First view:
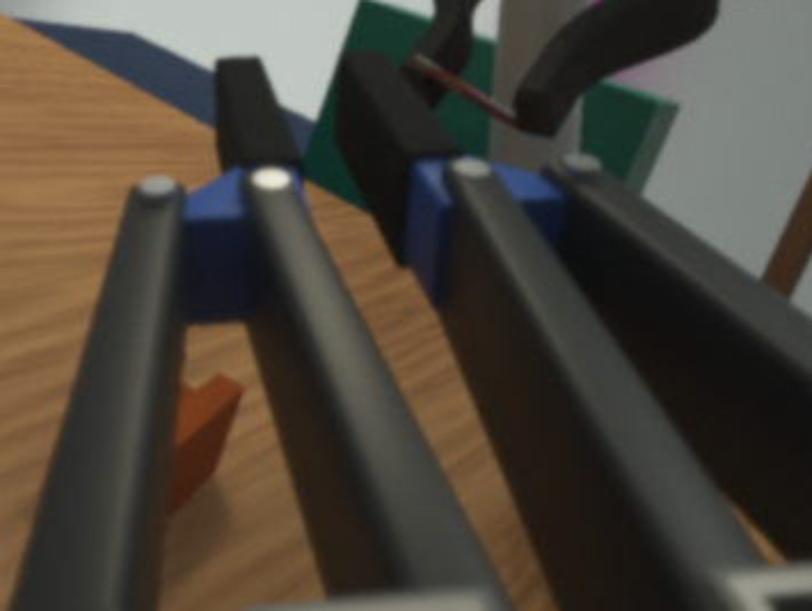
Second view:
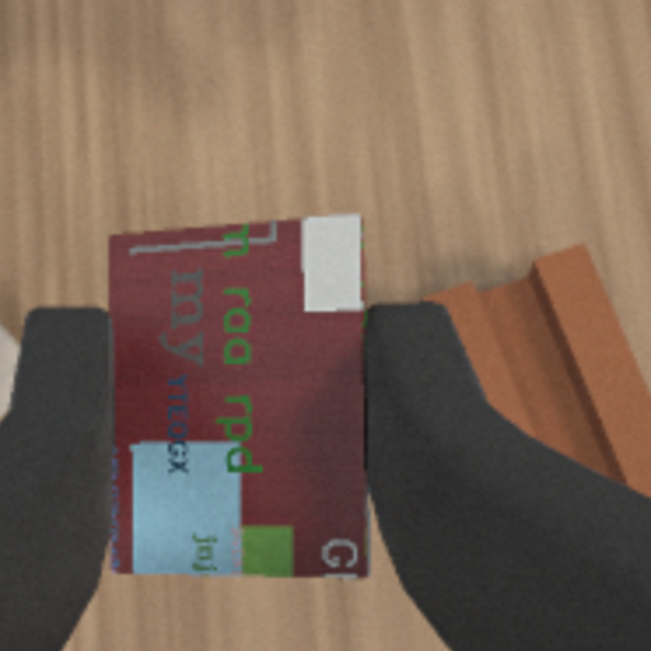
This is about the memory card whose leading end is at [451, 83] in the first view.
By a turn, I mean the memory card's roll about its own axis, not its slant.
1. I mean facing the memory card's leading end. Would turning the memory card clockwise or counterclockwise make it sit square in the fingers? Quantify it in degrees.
Counterclockwise, 20°

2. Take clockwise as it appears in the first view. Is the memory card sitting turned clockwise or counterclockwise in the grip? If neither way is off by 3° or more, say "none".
Clockwise
